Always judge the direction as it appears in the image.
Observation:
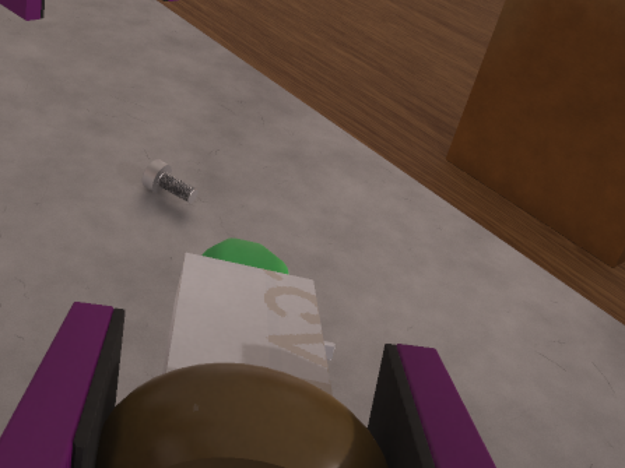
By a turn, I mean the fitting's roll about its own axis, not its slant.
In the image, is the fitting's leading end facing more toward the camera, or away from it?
away
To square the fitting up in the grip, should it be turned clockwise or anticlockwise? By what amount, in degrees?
anticlockwise, 5°
